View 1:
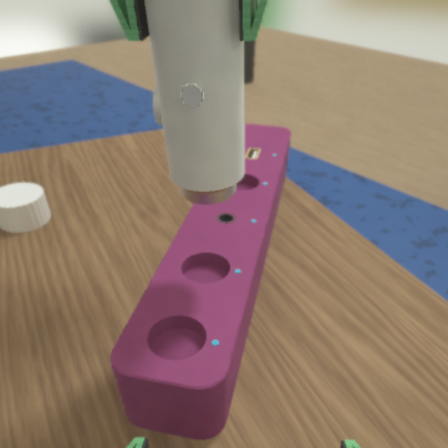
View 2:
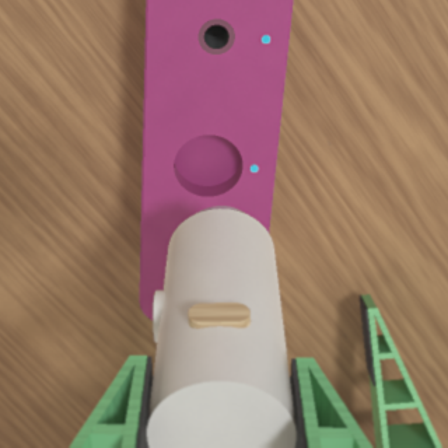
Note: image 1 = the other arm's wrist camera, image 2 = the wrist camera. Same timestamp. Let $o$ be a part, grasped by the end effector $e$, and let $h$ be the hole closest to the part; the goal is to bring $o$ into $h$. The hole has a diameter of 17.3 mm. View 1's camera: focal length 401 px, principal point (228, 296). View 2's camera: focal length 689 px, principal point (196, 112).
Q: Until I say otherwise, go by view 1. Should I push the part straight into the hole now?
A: Not yet. Swing the part's back end 3.1° to the right, pivoting on its tip. Move the part 1.4 mm to the left and 1.8 mm further from the camera. Then push it straight in.

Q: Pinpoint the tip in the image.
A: (208, 190)

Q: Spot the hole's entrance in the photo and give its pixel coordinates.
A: (205, 267)

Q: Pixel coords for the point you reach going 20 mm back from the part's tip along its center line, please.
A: (203, 122)

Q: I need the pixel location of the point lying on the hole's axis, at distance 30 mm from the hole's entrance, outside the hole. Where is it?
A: (203, 188)

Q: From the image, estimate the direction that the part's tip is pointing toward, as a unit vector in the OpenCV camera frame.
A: [0.03, 0.72, 0.70]

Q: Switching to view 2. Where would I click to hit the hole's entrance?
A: (208, 166)

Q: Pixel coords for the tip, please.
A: (221, 237)

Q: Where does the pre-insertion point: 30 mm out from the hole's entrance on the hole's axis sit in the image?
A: (212, 231)

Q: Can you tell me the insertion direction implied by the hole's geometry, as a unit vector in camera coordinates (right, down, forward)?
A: [-0.01, -0.38, 0.93]

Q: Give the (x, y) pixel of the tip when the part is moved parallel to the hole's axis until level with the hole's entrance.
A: (215, 171)

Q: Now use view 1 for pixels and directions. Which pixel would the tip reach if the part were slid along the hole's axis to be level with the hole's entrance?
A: (209, 270)
